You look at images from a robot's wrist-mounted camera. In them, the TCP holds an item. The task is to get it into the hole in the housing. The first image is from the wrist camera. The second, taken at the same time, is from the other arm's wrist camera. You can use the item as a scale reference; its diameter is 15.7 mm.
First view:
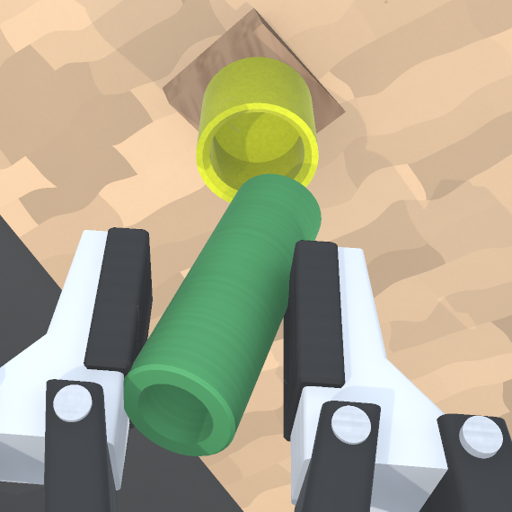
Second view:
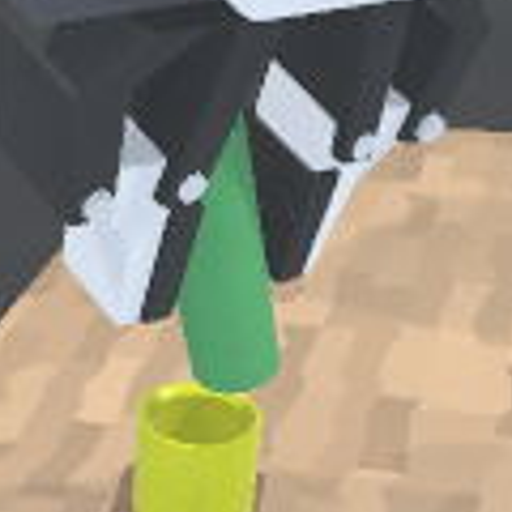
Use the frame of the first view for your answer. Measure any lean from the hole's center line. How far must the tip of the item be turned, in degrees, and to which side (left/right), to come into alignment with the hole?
17 degrees, left
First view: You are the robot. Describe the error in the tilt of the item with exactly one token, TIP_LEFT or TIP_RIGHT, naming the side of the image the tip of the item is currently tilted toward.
TIP_RIGHT
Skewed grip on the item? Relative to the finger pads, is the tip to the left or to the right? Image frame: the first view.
Right
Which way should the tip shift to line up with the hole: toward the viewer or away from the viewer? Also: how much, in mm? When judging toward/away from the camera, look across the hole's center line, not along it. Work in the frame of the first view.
4.5 mm toward
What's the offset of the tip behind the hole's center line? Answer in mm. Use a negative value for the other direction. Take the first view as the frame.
+4.5
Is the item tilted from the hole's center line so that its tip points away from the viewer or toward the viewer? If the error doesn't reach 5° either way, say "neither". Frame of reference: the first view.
neither
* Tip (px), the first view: (277, 212)
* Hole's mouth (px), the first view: (256, 157)
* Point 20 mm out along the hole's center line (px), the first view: (256, 220)
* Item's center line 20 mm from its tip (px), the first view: (242, 281)
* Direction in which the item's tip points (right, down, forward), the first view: [0.36, -0.50, 0.79]
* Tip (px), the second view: (235, 363)
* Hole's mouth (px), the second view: (199, 413)
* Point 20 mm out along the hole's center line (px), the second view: (207, 315)
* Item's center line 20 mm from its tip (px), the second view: (218, 271)
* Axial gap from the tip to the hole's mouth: 11.6 mm
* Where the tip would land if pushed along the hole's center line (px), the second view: (230, 418)
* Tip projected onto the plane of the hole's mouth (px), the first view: (275, 177)
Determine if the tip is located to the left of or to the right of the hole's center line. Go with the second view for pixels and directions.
Right
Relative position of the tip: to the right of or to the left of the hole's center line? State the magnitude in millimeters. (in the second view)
5.6 mm right
